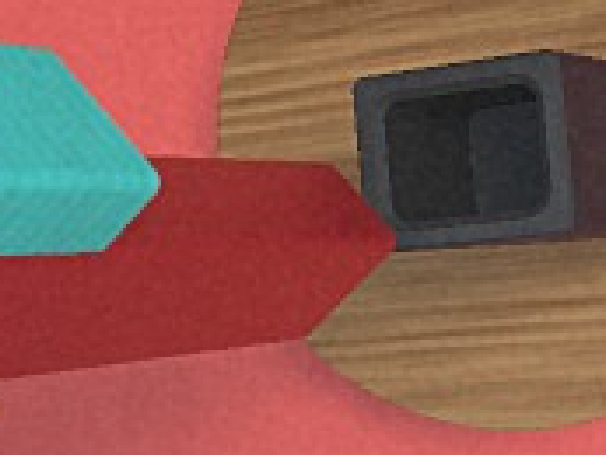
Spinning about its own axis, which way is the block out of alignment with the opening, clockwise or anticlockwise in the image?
It's out anticlockwise.
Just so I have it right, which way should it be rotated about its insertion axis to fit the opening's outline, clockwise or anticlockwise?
Clockwise
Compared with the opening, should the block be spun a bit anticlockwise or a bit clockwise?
clockwise
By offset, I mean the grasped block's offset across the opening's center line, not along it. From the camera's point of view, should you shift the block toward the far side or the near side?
The near side
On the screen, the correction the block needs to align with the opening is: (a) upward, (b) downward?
(a) upward
